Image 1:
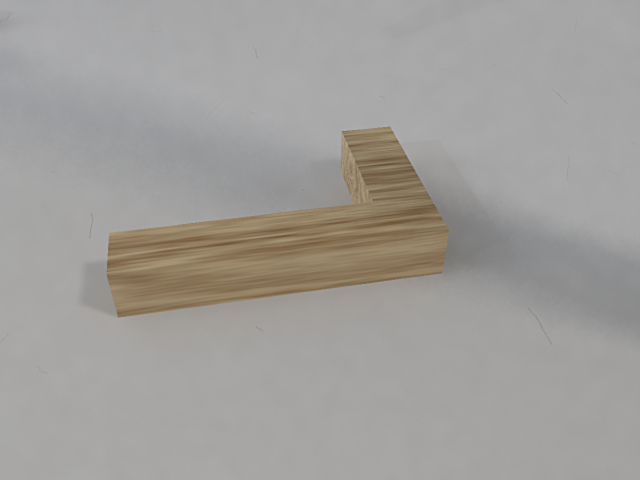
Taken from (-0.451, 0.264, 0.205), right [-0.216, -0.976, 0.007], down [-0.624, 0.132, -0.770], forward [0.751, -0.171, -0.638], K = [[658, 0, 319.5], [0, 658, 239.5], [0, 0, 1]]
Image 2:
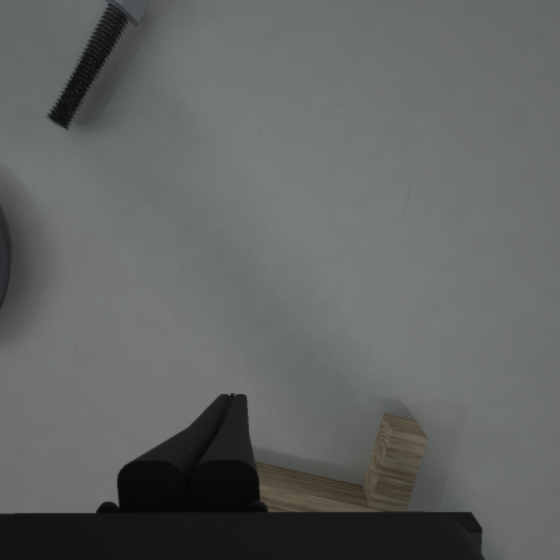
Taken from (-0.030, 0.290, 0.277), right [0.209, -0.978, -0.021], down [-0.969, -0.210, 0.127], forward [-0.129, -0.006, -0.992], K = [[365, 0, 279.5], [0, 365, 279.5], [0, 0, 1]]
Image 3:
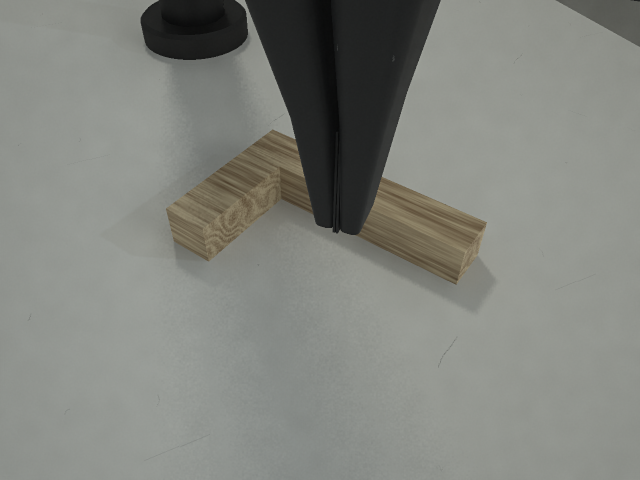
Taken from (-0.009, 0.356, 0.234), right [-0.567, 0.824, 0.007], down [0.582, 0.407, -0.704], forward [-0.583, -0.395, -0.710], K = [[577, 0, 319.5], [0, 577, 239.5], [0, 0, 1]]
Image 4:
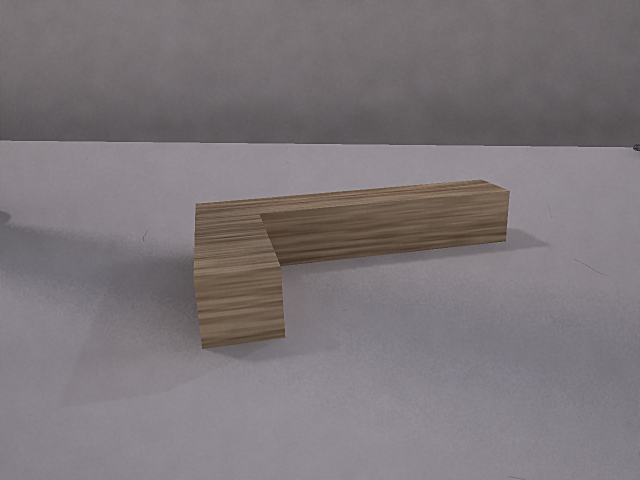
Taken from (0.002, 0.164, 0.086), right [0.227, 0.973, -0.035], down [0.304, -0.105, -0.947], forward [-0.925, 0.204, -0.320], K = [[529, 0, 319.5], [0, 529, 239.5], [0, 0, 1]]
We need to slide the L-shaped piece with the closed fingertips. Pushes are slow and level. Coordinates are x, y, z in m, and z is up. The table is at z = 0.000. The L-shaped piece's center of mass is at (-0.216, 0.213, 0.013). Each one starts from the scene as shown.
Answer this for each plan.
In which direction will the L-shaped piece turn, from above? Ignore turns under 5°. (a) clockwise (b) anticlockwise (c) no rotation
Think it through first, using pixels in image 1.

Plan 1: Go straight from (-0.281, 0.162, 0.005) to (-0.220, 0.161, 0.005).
Center of mass: (314, 229)
Path: (468, 324) to (421, 232)
Looking along the push, its line passes 0.052 m right of the center of mass.
Pushing on the right turns it counterclockwise.
Answer: b

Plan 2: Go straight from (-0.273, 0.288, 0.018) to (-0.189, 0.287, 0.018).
Center of mass: (314, 229)
Path: (152, 336) to (151, 206)
Looking along the push, its line passes 0.074 m left of the center of mass.
Pushing on the left turns it clockwise.
Answer: a

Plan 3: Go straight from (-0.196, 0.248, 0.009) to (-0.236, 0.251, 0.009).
Center of mass: (314, 229)
Path: (236, 219) to (241, 274)
Looking along the push, its line passes 0.036 m right of the center of mass.
Pushing on the right turns it counterclockwise.
Answer: b

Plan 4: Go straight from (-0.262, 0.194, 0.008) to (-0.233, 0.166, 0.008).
Center of mass: (314, 229)
Path: (381, 298) to (422, 246)
Looking along the push, its line passes 0.046 m right of the center of mass.
Pushing on the right turns it counterclockwise.
Answer: b

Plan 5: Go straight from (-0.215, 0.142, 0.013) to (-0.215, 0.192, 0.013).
Center of mass: (314, 229)
Path: (458, 208) to (358, 220)
Looking along the push, its line passes 0.002 m right of the center of mass.
That leaves almost no lever to turn it.
Answer: c

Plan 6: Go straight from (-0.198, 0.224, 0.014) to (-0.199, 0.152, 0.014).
Center of mass: (314, 229)
Path: (285, 207) to (426, 190)
Looking along the push, its line passes 0.018 m left of the center of mass.
Pushing on the left turns it clockwise.
Answer: a

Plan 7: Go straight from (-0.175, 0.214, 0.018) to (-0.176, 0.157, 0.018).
Center of mass: (314, 229)
Path: (297, 171) to (404, 159)
Looking along the push, its line passes 0.041 m left of the center of mass.
Pushing on the left turns it clockwise.
Answer: a
